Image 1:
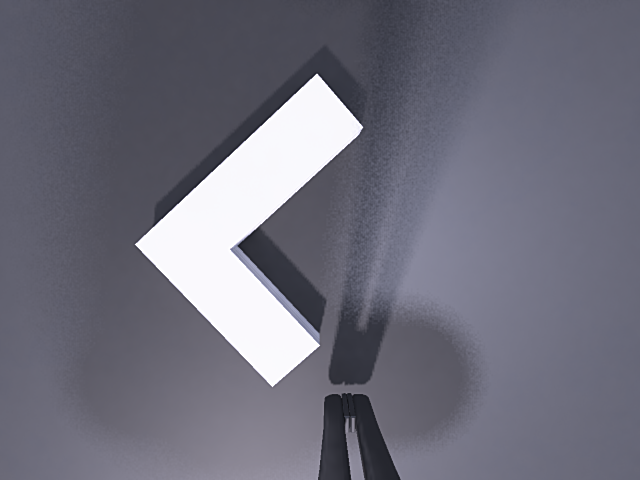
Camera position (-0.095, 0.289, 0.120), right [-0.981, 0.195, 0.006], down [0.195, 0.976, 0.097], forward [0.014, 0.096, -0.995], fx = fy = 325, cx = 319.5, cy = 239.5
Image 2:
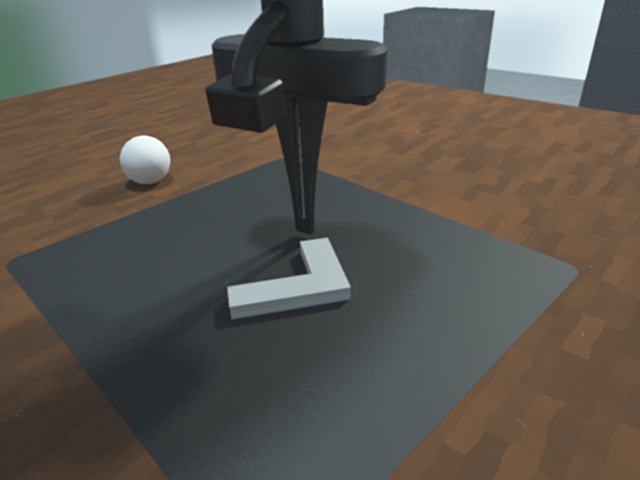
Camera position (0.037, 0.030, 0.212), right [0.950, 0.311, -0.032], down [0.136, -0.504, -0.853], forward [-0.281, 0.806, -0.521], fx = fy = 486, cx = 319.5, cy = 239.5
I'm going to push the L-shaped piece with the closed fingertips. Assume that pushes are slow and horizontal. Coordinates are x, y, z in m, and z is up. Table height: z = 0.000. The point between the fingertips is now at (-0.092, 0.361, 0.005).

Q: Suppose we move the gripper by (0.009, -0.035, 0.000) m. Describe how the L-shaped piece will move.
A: It slides along with almost no turn.

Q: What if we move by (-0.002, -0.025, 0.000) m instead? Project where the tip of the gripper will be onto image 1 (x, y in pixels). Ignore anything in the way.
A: (337, 335)

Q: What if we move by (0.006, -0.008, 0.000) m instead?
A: (327, 382)

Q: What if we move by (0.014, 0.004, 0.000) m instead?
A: (311, 416)
